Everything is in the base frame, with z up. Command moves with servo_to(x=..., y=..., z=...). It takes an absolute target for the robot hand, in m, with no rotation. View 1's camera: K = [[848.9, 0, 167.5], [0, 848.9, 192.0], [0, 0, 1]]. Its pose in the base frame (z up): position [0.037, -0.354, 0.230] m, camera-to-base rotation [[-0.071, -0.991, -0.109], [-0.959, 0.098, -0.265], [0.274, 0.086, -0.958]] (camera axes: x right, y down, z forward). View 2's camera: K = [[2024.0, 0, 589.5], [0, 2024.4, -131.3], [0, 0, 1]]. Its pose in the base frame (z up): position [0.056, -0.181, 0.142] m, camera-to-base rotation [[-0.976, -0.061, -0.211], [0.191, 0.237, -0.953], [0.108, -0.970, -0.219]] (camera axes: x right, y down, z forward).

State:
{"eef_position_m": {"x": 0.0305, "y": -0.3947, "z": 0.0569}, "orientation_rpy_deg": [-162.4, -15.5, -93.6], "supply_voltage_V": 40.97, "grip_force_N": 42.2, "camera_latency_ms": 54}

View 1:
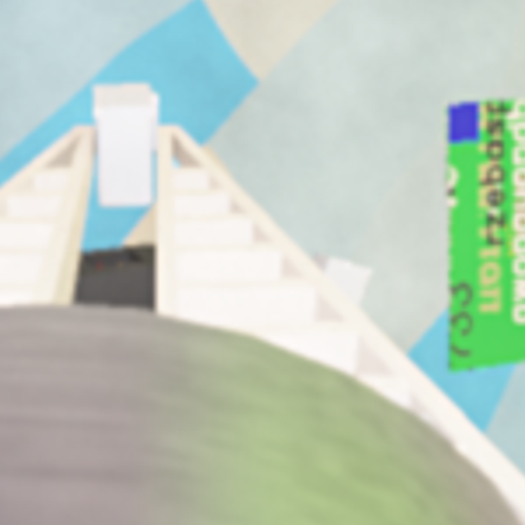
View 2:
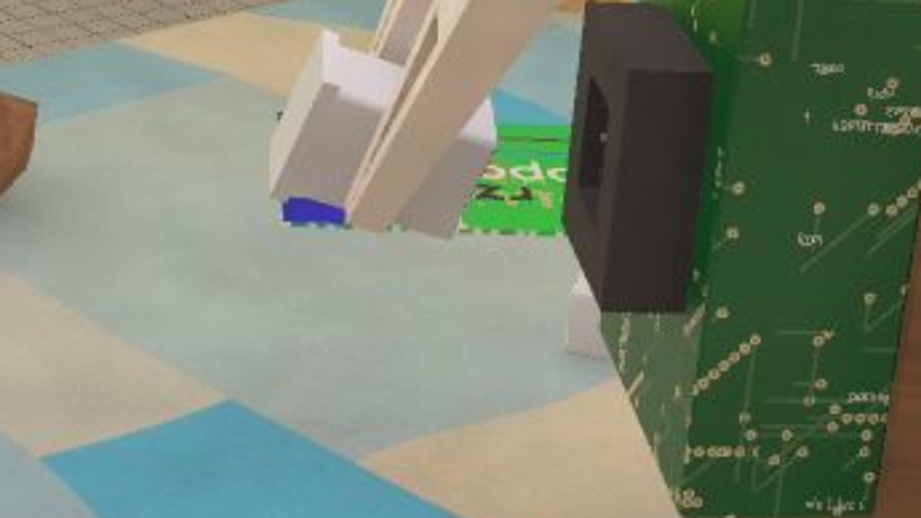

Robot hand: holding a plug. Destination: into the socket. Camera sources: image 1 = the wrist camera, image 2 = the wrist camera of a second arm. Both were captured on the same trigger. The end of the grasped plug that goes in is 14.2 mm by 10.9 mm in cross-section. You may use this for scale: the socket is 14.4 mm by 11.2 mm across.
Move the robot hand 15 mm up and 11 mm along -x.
servo_to(x=0.0195, y=-0.3947, z=0.0719)

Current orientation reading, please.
[-162.4, -15.5, -93.6]
